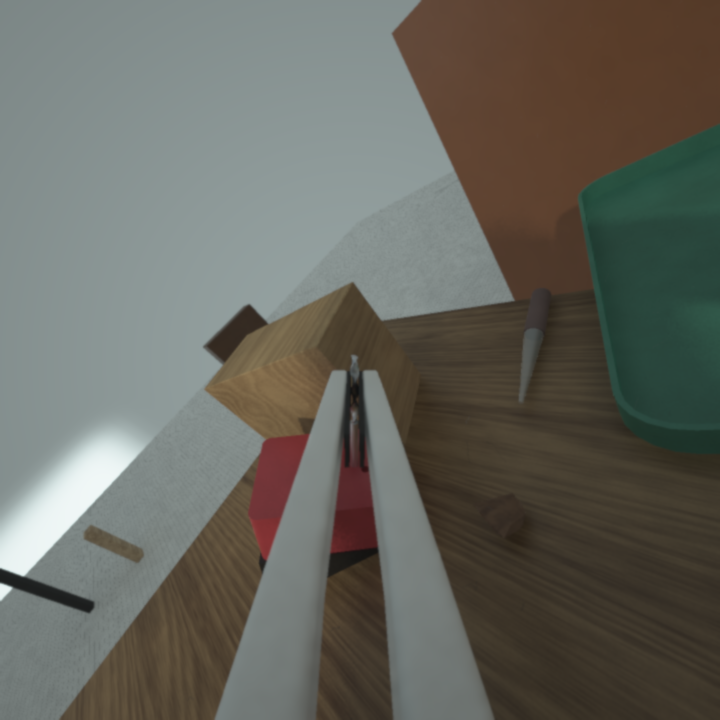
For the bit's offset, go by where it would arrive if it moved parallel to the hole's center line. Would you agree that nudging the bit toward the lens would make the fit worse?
No
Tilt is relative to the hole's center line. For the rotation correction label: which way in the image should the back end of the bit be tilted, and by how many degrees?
Left, 3°
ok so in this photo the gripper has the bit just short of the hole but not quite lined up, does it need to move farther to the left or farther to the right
farther to the right
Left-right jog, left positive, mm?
-5.3 mm
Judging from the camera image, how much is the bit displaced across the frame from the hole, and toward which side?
5.3 mm toward the left
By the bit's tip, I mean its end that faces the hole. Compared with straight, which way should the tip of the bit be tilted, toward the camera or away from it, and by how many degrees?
Away from the camera, 4°
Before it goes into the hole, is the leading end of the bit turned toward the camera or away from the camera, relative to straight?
toward
